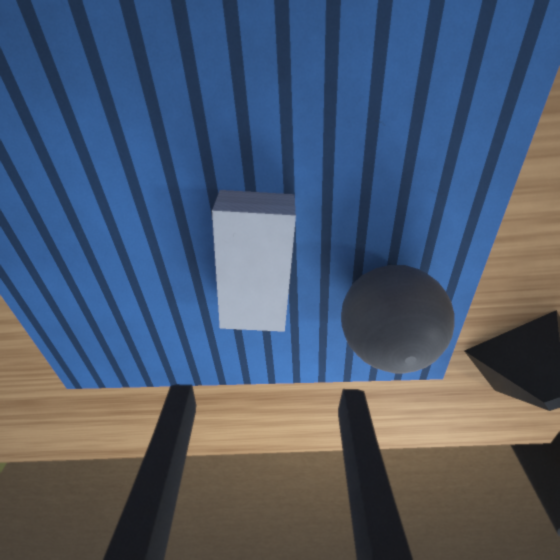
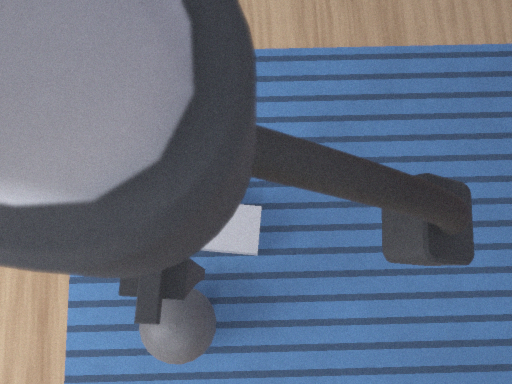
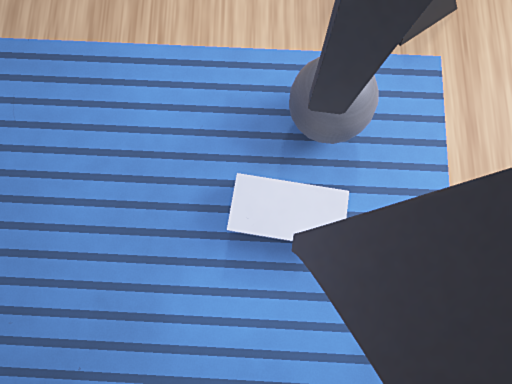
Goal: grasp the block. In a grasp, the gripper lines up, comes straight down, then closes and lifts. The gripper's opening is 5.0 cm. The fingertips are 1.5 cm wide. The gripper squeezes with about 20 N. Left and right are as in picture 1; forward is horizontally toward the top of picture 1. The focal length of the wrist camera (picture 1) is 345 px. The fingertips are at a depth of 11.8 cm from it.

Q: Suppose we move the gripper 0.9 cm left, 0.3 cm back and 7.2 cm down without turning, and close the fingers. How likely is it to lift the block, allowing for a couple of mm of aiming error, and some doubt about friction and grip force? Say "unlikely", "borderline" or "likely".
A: likely
